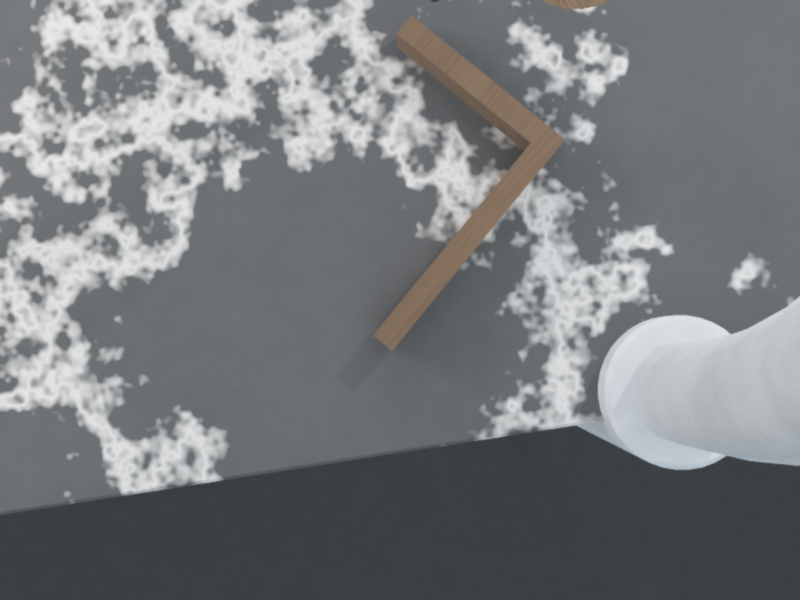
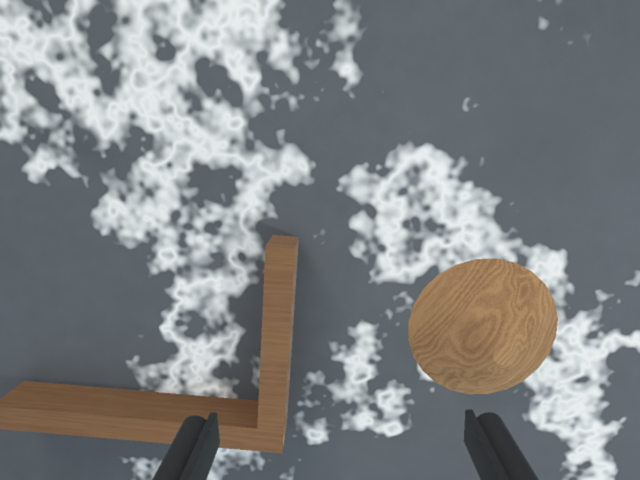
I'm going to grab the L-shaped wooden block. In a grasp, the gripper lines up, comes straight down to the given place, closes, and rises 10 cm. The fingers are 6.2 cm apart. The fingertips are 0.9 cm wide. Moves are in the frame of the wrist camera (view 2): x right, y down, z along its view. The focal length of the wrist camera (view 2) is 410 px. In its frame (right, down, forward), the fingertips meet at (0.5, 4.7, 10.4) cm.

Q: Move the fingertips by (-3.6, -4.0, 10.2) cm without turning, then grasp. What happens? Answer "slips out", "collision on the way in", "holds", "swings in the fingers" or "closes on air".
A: holds

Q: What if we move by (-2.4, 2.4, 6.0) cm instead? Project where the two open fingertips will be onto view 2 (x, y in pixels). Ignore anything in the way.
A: (196, 418) and (350, 416)

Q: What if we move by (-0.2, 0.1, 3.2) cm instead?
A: (236, 388) and (423, 385)
